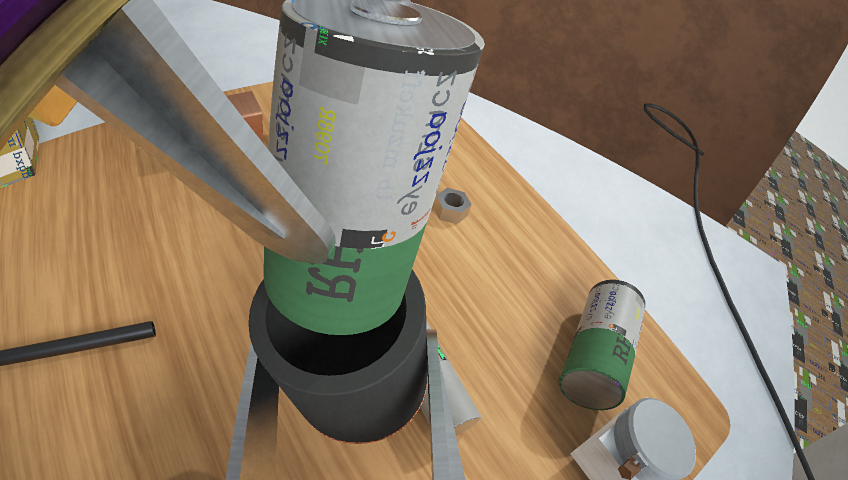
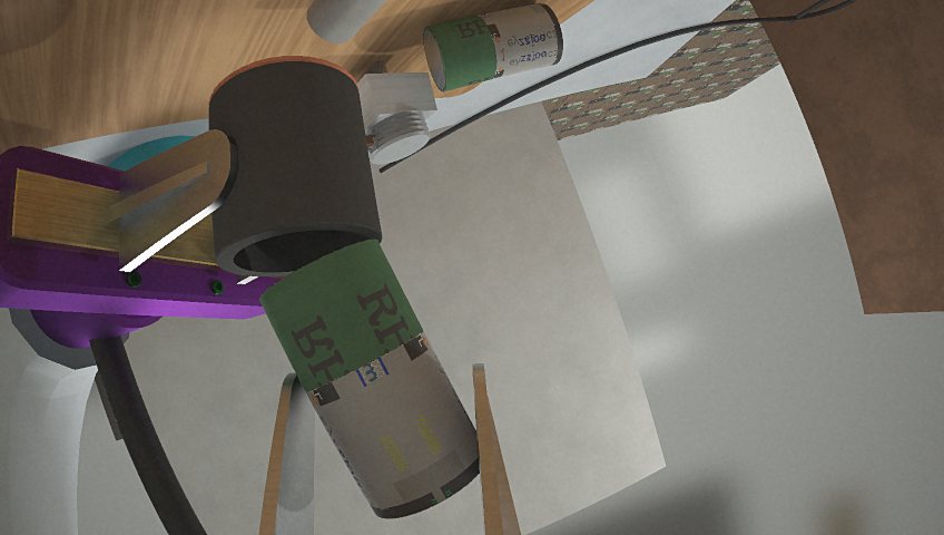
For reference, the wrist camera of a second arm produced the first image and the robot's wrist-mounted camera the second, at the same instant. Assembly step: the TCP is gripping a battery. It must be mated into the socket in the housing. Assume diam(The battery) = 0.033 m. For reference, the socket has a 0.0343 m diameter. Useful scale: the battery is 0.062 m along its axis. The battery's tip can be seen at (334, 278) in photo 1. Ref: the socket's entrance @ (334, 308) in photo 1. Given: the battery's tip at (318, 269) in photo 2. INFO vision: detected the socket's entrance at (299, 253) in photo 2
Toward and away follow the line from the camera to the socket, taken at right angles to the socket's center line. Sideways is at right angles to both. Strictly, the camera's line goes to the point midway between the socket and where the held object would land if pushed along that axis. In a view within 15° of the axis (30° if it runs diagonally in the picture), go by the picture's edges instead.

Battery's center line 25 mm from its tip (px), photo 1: (349, 192)
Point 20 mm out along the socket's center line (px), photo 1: (317, 259)
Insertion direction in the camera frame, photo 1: [0.03, 0.60, 0.80]
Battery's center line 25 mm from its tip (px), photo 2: (363, 359)
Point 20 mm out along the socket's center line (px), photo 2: (311, 331)
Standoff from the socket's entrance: 5 mm
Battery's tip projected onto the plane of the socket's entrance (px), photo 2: (315, 248)
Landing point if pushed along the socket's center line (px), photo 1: (338, 291)
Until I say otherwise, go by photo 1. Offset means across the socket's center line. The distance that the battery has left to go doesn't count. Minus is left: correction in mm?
-2 mm
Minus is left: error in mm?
2 mm
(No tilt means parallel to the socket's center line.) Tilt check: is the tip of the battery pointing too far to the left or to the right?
left
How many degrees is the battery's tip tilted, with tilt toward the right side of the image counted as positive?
-18°
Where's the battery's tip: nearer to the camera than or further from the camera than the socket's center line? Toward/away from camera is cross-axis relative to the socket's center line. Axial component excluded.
Further
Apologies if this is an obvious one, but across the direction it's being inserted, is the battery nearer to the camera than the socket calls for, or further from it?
further
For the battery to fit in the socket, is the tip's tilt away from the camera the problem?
No
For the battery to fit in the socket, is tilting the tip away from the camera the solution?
Yes
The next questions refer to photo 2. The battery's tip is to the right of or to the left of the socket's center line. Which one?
Right
